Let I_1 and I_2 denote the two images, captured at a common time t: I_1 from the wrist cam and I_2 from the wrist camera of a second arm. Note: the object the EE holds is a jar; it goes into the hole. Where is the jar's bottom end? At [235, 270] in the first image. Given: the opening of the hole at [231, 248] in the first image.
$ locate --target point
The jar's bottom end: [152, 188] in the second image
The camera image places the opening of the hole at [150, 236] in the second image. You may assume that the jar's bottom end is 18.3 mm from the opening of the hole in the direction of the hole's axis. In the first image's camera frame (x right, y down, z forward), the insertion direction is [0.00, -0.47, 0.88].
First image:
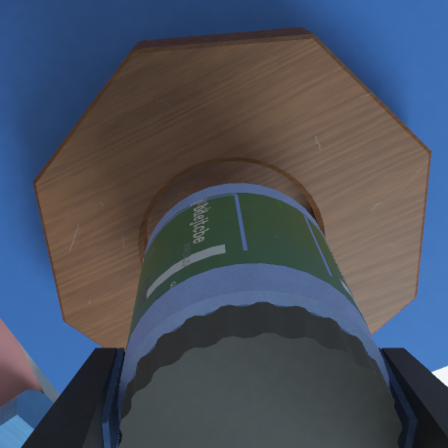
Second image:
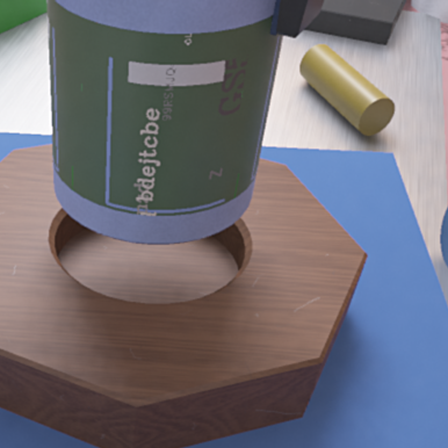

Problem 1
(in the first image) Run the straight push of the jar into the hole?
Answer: Yes. It's lined up and straight, so guide it straight in.
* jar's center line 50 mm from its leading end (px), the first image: [246, 352]
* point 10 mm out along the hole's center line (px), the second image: [152, 211]
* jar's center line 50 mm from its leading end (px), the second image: [164, 23]
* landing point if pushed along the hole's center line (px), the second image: [148, 236]
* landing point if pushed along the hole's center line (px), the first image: [233, 247]
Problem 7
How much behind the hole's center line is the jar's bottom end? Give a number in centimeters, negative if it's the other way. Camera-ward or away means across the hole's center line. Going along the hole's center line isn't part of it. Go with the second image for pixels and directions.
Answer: 0.0
